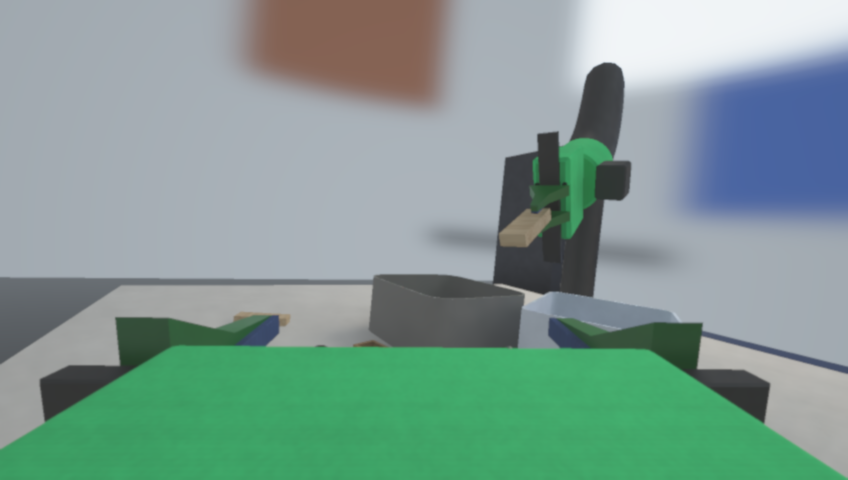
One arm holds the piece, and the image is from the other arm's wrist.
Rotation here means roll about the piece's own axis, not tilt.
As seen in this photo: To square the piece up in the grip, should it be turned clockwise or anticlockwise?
clockwise
